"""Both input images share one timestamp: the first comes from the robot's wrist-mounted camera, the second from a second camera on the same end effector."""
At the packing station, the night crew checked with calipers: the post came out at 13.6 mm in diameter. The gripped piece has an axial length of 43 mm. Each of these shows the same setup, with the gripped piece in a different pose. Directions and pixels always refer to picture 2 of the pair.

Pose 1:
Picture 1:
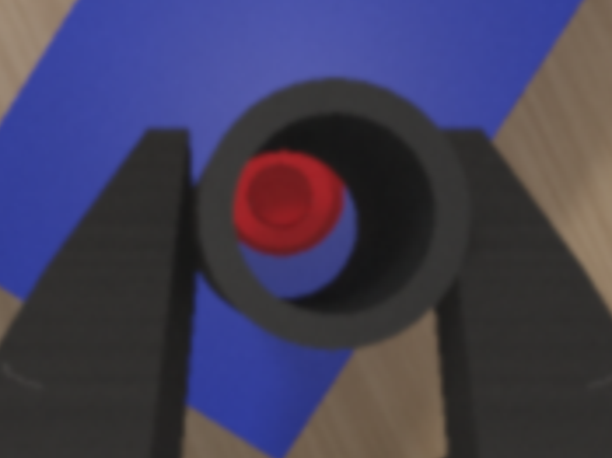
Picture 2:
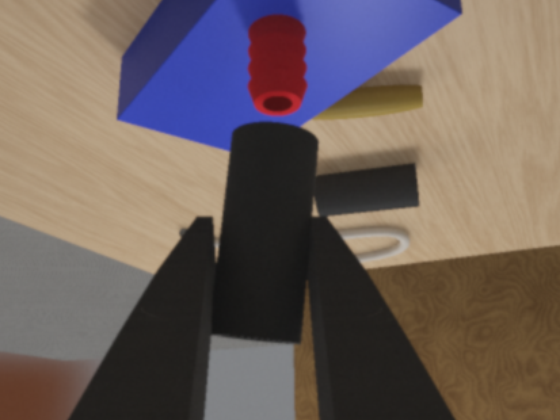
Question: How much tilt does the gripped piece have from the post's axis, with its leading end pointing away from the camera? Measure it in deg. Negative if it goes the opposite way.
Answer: -7
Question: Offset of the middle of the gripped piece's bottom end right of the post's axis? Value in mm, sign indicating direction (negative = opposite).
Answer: -1
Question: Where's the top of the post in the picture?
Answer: (277, 104)

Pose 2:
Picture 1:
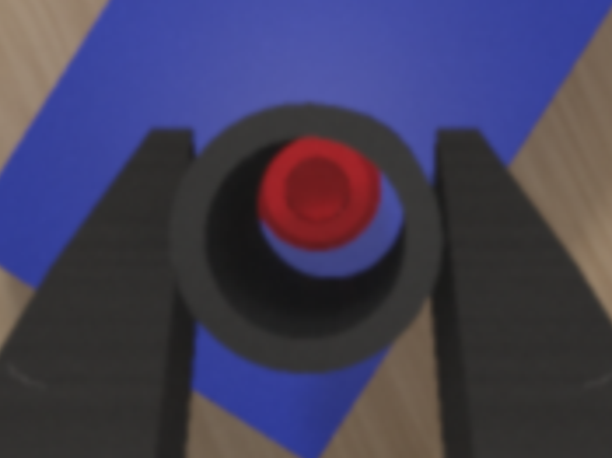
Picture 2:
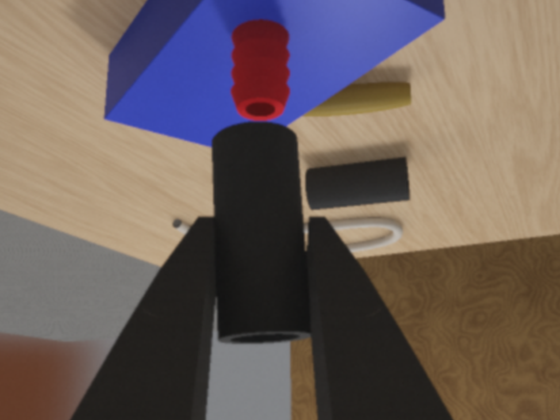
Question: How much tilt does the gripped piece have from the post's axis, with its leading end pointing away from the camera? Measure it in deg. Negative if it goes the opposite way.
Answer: 0
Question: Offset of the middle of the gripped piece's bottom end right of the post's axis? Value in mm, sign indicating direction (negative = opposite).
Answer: -1
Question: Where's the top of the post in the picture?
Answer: (260, 109)

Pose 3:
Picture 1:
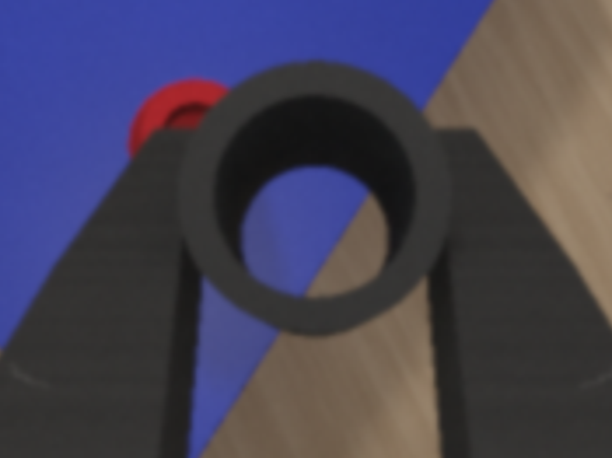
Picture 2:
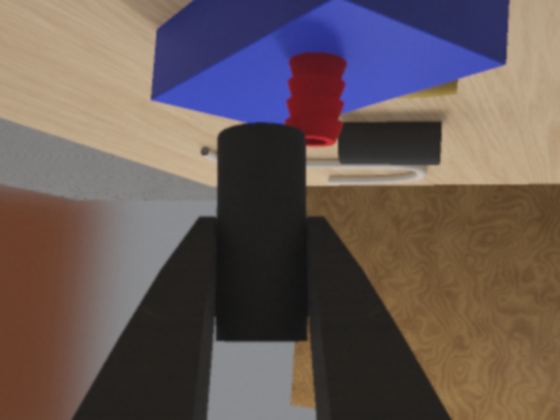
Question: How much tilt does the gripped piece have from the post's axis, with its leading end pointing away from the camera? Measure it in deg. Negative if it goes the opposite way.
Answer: +4
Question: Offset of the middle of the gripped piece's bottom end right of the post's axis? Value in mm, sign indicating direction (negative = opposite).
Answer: -11
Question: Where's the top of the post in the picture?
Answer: (312, 141)

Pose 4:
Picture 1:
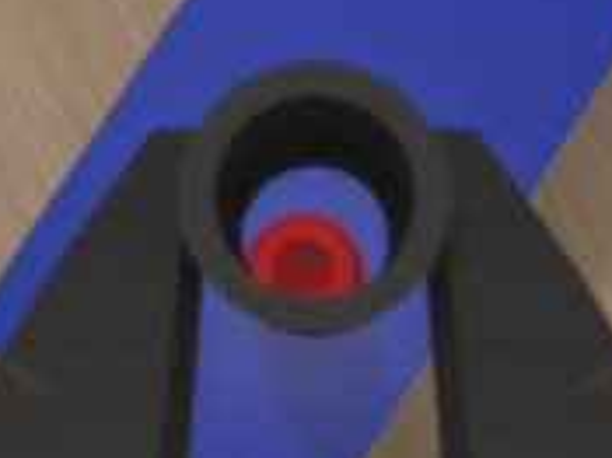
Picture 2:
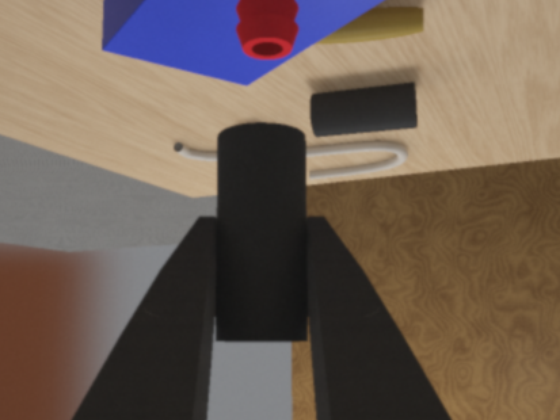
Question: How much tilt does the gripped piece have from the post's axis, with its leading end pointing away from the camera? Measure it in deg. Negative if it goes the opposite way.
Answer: 0
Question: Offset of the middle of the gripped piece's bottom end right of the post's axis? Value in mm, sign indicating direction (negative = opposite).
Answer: -1
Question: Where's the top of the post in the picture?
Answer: (267, 49)
